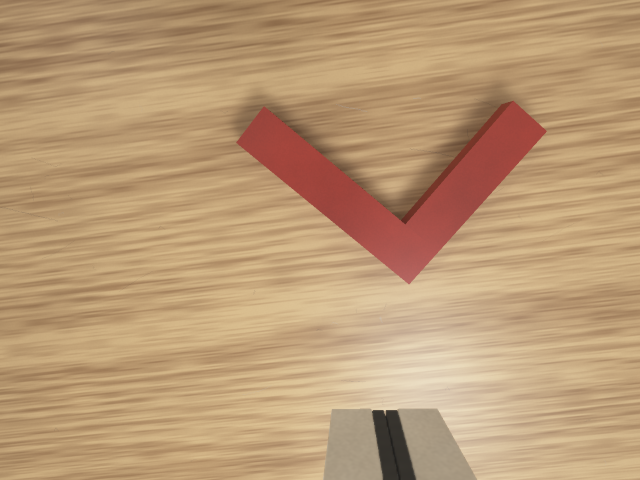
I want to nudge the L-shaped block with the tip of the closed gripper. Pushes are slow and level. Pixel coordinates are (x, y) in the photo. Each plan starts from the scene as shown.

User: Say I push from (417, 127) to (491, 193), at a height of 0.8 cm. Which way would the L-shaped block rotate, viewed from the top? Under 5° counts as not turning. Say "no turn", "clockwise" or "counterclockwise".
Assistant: clockwise

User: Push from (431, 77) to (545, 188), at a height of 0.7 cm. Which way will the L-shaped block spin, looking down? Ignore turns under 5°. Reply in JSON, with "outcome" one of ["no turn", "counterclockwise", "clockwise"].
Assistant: {"outcome": "clockwise"}

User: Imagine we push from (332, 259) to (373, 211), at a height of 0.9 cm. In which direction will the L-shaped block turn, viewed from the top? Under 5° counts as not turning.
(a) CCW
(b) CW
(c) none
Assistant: c

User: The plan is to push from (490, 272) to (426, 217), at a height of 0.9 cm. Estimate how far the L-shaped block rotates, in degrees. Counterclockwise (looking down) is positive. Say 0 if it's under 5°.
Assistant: 0

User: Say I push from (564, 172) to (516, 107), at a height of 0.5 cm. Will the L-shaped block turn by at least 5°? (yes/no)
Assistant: yes

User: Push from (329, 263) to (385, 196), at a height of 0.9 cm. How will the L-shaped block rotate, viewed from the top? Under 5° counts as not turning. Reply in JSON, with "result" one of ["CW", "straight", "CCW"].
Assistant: {"result": "straight"}

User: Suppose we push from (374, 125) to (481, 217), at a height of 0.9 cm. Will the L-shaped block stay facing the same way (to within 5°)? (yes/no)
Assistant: no

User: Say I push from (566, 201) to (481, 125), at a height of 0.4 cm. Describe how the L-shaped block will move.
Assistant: It slides, and turns counterclockwise by about 25° (seen from above).

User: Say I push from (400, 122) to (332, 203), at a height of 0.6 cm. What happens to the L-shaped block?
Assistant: It slides, and turns counterclockwise by about 20° (seen from above).

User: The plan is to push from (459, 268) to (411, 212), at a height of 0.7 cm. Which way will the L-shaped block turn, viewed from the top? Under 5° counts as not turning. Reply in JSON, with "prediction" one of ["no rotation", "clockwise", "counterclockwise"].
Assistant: {"prediction": "no rotation"}

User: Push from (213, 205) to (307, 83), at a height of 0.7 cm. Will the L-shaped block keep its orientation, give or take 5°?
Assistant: No

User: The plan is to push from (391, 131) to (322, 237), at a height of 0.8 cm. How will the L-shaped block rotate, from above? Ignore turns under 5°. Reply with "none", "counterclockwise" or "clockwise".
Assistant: counterclockwise

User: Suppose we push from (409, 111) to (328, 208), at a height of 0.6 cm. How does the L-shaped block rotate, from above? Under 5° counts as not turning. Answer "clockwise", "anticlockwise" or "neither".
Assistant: anticlockwise

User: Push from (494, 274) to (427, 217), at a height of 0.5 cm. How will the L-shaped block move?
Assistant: It slides along with almost no turn.
